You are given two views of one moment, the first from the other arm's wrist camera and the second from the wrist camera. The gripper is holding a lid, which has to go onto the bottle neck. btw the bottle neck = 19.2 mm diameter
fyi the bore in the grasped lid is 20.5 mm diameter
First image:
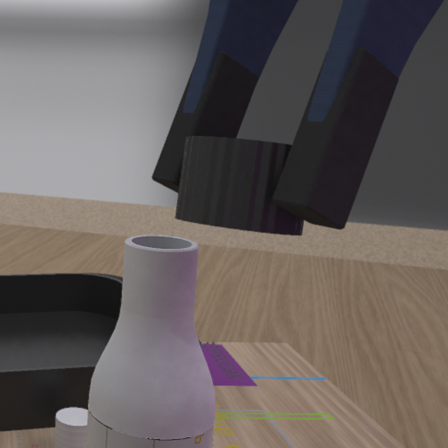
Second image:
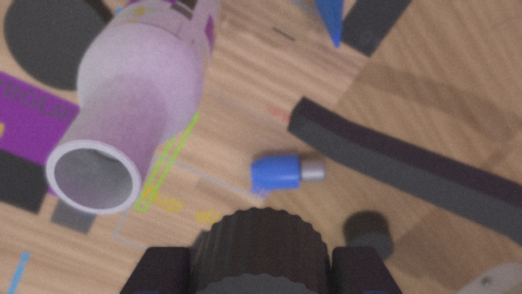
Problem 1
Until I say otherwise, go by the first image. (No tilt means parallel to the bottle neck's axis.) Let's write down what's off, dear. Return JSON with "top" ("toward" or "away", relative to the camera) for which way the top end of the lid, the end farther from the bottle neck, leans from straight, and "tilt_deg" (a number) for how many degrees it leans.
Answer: {"top": "away", "tilt_deg": 7}
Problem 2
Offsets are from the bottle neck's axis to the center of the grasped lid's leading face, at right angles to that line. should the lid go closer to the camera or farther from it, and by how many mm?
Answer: farther from the camera, 32.2 mm
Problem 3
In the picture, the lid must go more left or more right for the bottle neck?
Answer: More left
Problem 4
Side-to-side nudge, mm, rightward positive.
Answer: -16.9 mm
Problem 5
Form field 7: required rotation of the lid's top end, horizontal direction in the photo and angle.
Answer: Left, 3°
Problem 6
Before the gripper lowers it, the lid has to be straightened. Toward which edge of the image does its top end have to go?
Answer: Left
